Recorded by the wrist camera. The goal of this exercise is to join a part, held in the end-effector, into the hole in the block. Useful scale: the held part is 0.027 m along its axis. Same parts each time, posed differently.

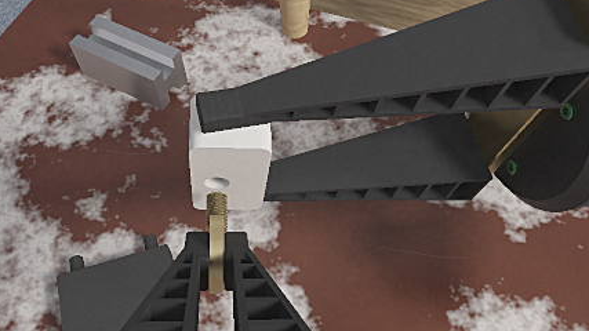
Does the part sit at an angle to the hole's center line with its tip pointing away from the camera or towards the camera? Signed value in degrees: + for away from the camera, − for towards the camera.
0
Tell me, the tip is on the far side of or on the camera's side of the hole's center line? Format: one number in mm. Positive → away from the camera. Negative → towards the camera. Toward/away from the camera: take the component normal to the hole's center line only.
0
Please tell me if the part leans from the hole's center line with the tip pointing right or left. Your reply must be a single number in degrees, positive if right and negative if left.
0
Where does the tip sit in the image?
x=216, y=195
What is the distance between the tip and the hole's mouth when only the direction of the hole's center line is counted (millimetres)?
4

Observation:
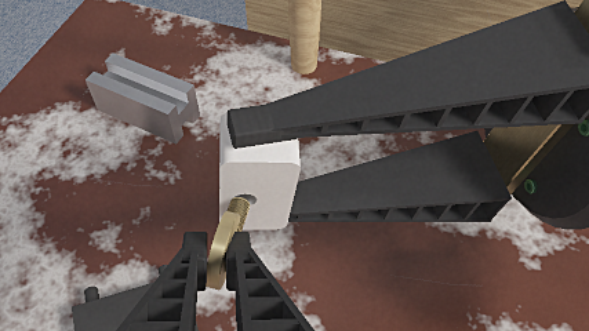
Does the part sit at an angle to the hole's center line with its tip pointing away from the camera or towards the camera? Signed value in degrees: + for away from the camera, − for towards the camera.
13
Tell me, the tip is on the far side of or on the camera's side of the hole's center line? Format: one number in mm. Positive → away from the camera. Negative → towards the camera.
0
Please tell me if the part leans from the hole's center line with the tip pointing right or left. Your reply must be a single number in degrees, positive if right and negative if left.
16
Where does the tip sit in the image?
x=240, y=203
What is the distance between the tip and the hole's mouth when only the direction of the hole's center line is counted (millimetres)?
1

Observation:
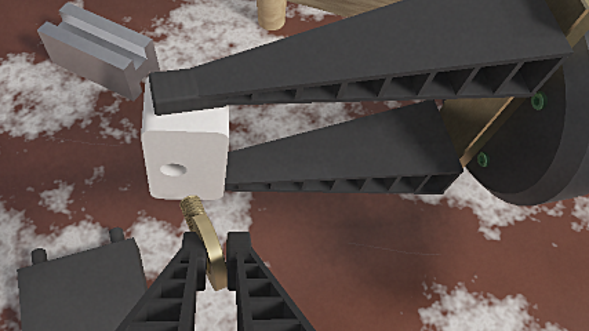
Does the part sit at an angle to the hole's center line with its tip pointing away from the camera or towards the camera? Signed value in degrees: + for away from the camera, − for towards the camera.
10
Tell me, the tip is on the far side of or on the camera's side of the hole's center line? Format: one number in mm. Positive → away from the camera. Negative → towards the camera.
9
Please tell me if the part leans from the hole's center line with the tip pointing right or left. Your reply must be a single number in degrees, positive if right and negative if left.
-20
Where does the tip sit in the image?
x=189, y=200
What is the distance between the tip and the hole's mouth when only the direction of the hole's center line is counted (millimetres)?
5

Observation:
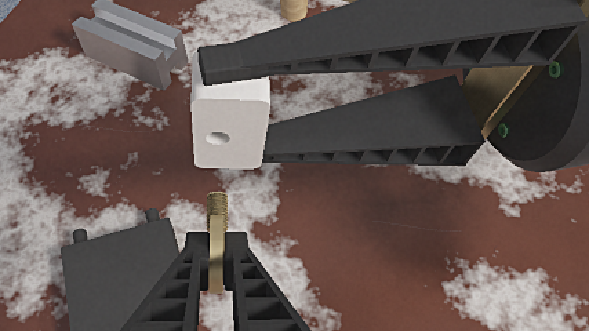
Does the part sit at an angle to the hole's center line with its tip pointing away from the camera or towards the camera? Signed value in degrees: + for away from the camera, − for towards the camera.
0
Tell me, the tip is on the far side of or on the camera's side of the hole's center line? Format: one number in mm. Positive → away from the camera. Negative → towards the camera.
0
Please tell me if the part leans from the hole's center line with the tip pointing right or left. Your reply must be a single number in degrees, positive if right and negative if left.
0
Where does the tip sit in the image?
x=217, y=195
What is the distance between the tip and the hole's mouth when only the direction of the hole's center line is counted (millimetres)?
18

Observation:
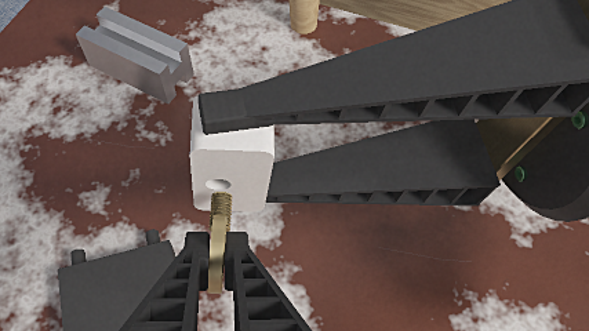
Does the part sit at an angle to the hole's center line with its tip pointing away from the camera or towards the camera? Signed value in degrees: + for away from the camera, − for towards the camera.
-1
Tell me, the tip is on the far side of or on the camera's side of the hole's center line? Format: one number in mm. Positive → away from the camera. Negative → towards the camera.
2
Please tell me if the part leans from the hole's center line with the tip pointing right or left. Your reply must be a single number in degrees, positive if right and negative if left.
2
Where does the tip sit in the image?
x=222, y=195
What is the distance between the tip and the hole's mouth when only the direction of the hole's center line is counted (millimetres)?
3

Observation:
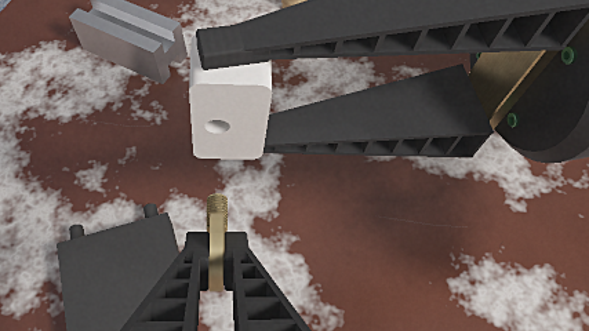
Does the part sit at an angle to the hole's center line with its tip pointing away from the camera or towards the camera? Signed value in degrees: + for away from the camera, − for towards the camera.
9
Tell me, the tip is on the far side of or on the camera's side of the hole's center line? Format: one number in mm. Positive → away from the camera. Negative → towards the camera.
9
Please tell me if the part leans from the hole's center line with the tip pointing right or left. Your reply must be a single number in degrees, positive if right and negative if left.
0
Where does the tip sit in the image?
x=217, y=198
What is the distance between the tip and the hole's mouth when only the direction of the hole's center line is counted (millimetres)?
18

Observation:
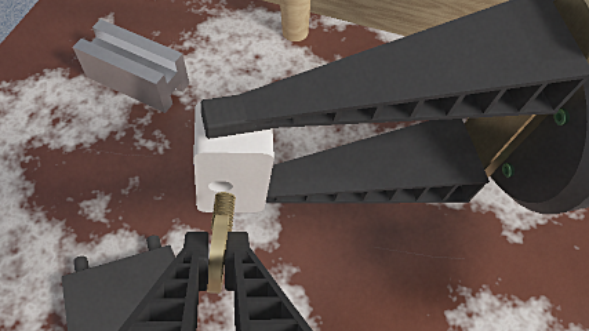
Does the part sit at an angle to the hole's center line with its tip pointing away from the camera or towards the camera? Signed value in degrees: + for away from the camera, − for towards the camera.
1
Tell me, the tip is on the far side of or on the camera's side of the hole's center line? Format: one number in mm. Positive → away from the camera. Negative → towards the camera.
-5
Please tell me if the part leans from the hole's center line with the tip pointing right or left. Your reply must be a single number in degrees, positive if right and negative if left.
6
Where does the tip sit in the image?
x=225, y=196
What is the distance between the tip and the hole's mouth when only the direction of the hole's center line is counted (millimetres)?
5

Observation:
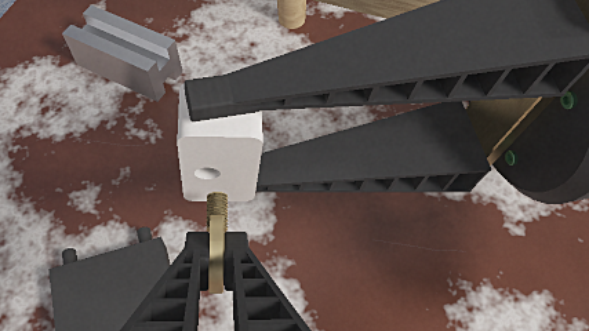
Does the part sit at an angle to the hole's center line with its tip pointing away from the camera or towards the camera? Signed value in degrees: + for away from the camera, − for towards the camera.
0
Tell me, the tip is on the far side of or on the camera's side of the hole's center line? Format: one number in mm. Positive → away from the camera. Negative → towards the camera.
4
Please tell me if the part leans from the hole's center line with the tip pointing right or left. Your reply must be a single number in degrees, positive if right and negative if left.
0
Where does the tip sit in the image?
x=217, y=195
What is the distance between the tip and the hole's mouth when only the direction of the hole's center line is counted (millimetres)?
5
